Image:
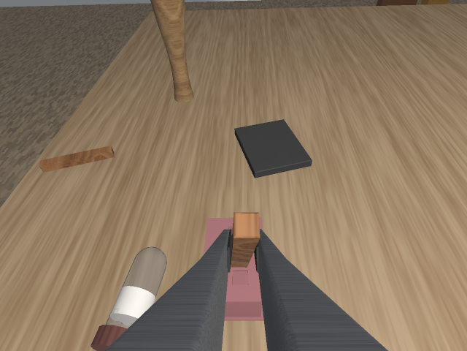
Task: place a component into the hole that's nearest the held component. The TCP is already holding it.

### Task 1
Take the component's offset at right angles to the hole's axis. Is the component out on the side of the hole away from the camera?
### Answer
Yes
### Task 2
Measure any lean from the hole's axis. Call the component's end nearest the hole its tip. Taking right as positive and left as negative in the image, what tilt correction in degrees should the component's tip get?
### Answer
2.6°
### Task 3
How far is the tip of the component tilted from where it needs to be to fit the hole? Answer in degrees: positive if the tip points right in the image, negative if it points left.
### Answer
-2.6°
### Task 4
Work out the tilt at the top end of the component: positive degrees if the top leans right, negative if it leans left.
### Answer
+2.6°
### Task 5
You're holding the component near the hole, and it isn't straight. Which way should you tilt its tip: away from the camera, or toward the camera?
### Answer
toward
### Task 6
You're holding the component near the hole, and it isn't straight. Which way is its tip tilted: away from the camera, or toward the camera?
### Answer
away
